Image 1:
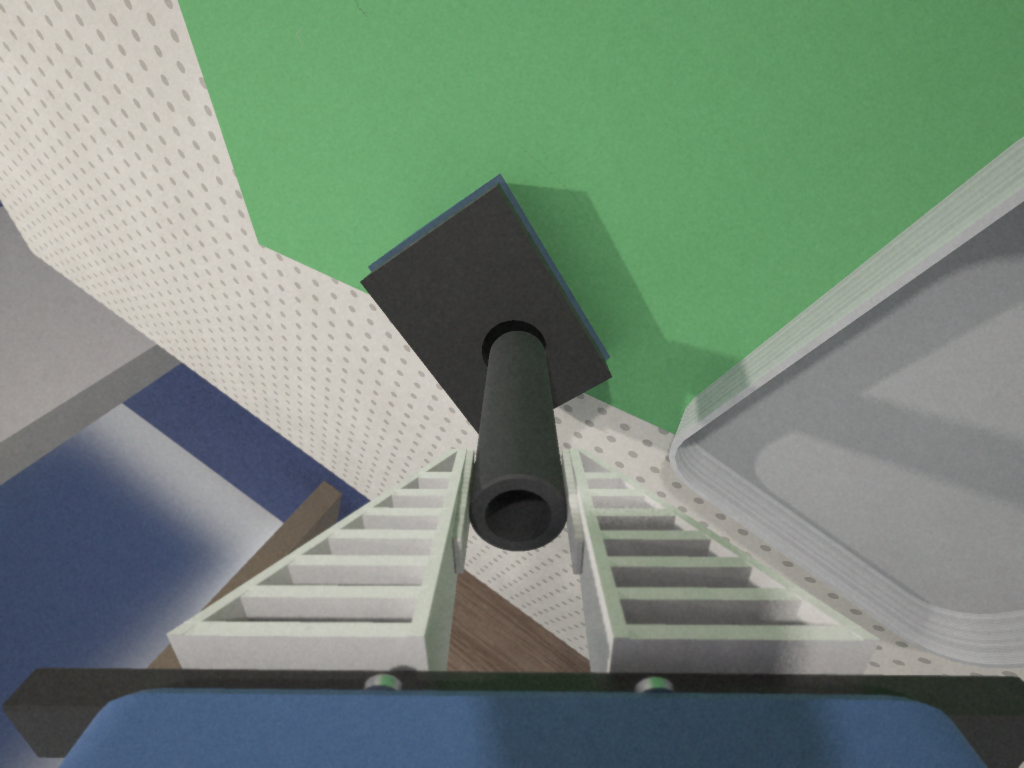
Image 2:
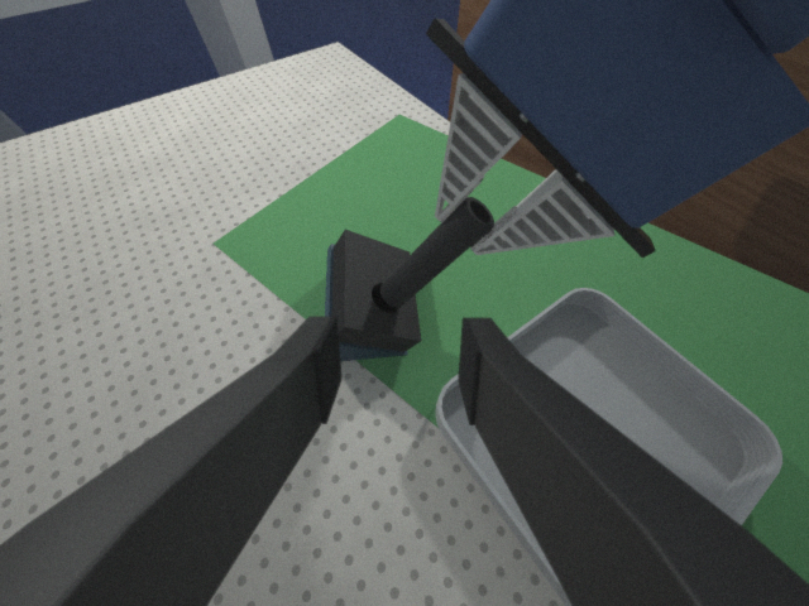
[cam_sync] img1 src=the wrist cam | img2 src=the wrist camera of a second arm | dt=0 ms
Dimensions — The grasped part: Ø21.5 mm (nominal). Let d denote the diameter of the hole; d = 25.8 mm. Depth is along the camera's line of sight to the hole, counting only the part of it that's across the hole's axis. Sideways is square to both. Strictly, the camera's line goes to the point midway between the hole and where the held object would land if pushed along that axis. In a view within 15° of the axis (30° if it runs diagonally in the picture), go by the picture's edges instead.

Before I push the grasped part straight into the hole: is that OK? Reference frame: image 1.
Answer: Yes. It's lined up and straight, so guide it straight in.
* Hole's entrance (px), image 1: (514, 351)
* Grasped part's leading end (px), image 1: (517, 357)
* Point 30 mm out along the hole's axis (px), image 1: (514, 384)
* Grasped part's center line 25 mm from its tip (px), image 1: (517, 386)
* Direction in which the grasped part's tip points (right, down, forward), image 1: [0.01, -0.44, 0.90]
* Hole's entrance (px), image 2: (386, 297)
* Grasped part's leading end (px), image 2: (393, 294)
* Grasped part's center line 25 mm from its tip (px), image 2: (412, 275)
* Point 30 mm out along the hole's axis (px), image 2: (409, 276)
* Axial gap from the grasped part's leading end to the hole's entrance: 6.8 mm
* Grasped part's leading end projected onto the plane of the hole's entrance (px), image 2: (388, 298)
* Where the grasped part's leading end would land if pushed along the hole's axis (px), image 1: (517, 350)
